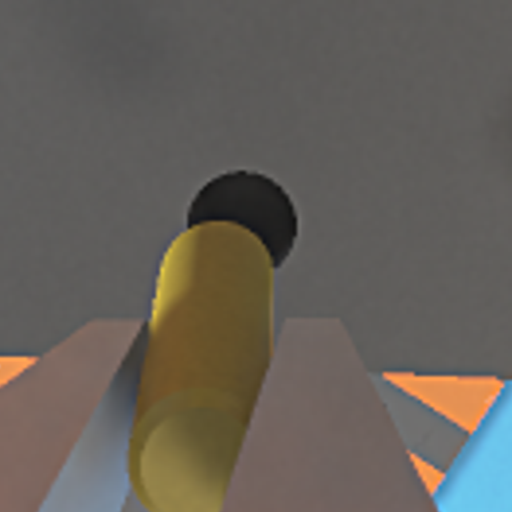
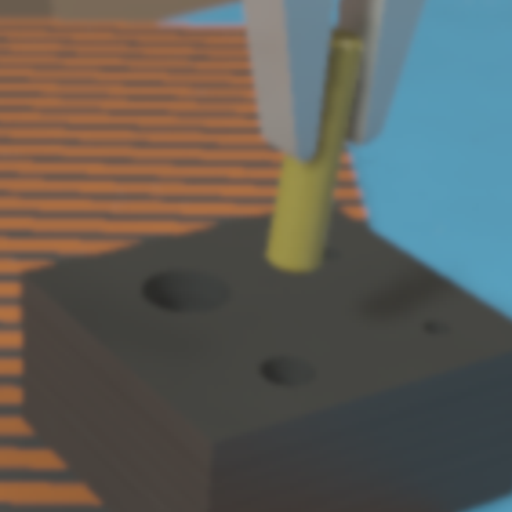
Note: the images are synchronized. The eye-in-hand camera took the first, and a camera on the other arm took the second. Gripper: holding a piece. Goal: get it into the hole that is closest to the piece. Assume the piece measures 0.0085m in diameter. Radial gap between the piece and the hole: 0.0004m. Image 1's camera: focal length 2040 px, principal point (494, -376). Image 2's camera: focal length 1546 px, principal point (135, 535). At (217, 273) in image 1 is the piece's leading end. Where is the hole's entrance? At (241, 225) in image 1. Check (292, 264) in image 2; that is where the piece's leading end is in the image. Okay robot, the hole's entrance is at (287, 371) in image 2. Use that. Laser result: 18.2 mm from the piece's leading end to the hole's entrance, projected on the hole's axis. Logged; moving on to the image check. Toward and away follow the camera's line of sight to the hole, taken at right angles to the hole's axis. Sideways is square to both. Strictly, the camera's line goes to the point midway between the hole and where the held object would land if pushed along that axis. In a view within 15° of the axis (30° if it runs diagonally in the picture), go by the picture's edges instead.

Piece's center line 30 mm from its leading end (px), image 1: (202, 426)
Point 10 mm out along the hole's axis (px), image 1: (226, 263)
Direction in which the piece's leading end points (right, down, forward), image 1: [-0.11, 0.00, 0.99]
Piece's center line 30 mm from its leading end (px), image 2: (328, 73)
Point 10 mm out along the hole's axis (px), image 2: (293, 316)
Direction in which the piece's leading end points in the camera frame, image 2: [-0.12, 0.83, 0.54]
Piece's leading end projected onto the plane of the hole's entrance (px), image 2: (282, 365)
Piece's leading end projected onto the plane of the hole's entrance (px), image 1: (246, 204)
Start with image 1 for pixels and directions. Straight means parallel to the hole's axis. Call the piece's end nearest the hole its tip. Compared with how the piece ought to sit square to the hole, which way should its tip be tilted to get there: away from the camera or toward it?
Toward it
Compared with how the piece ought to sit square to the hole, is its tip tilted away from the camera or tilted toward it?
Away from the camera
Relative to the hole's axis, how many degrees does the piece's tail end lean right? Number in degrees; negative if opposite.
6
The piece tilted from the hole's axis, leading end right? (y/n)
No
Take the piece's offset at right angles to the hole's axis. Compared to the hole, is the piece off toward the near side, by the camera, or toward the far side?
Toward the near side, 1.9 mm.
